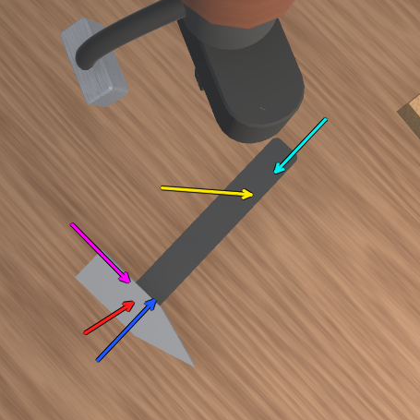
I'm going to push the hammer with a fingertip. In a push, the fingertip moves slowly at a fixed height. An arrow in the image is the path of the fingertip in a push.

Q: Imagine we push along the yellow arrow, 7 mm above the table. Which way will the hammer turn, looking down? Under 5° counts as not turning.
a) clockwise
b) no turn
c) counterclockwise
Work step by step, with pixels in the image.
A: The push goes from (162, 187) to (250, 194).
In the image, it goes mostly right.
The center of mass is at (139, 296).
The push's line passes above the center of mass.
Pushing right, above the center of mass, turns it clockwise.
Answer: a
